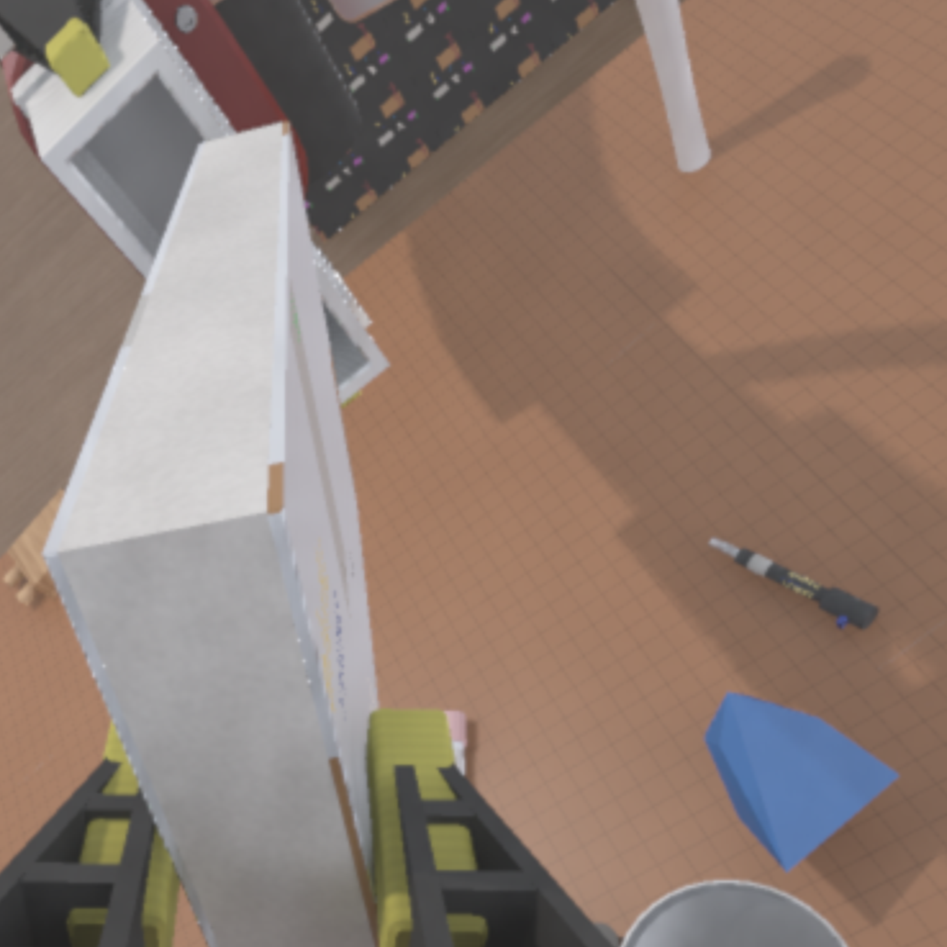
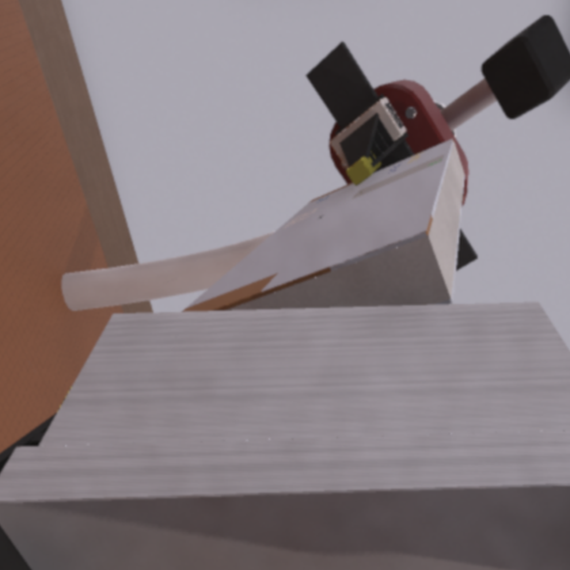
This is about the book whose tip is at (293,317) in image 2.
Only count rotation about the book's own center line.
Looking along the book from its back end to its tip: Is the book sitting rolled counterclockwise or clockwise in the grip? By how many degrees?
counterclockwise, 13°
